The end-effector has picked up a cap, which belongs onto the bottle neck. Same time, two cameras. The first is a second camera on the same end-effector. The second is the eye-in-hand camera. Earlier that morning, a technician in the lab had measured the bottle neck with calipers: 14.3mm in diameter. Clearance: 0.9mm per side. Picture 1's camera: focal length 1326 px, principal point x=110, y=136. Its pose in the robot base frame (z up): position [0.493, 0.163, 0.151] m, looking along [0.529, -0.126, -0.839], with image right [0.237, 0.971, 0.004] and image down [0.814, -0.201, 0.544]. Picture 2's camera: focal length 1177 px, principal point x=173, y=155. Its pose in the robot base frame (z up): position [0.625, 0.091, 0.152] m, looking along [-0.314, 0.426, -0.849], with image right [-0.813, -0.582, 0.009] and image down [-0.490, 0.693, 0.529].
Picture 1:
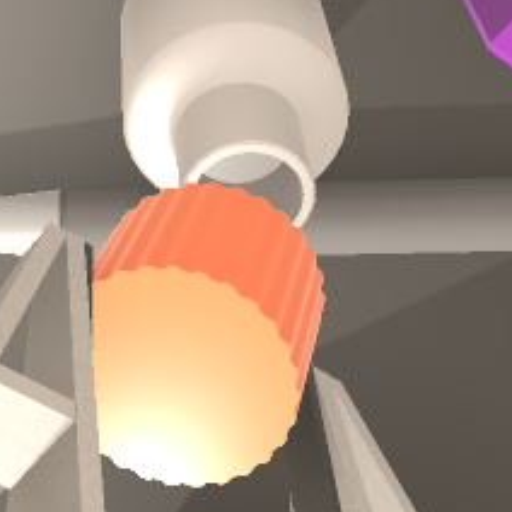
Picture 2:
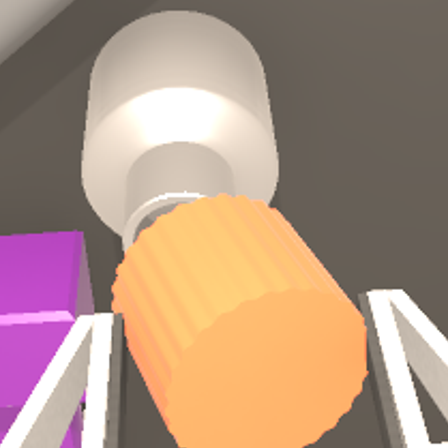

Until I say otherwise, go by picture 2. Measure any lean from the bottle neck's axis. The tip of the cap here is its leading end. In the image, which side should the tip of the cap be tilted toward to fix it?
Right

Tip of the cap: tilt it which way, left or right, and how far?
19° to the right

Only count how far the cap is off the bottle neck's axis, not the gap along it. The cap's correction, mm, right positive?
-3 mm

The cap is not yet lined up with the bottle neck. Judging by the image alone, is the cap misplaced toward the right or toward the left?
Toward the right

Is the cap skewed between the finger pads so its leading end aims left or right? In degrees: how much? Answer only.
19 degrees left

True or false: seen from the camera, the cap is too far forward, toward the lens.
True

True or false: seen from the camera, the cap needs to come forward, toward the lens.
False

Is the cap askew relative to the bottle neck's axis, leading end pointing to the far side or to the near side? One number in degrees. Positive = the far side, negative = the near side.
1
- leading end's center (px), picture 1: x=211, y=284
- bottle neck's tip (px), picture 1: x=247, y=198
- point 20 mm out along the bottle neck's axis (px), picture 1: x=267, y=325
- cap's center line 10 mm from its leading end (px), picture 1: x=190, y=335
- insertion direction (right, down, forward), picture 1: [0.00, -0.54, 0.84]
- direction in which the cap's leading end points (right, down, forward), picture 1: [0.26, -0.36, 0.89]
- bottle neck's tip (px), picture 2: x=181, y=243
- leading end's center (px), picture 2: x=207, y=280
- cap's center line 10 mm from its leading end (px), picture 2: x=241, y=334
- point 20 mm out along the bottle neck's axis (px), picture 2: x=184, y=355
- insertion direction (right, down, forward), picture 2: [-0.01, -0.53, 0.85]
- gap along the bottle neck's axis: 12 mm
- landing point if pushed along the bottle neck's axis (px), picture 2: x=203, y=215
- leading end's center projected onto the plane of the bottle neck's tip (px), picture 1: x=203, y=209
